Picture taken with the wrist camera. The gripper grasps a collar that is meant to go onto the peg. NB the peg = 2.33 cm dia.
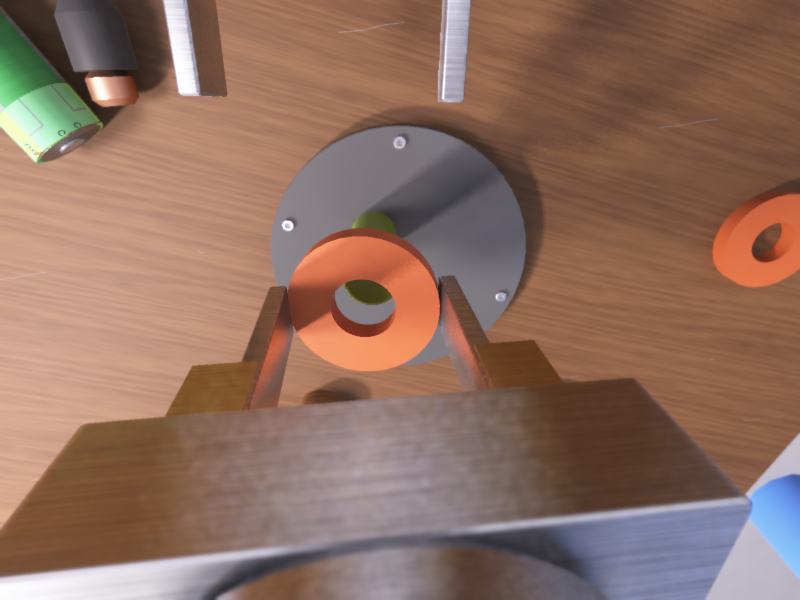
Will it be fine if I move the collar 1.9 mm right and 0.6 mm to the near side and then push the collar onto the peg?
Not yet. Swing the collar's back end 5° right, pivoting on its leading end. Then make that move, and guide it straight on.
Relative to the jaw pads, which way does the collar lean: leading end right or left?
right
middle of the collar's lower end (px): [366, 297]
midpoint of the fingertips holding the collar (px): [365, 304]
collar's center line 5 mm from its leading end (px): [364, 303]
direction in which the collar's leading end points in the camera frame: [0.04, -0.47, 0.88]
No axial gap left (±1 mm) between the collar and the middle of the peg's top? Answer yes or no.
no
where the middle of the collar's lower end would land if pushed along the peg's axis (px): [366, 283]
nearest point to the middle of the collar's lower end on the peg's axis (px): [371, 296]
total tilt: 5°
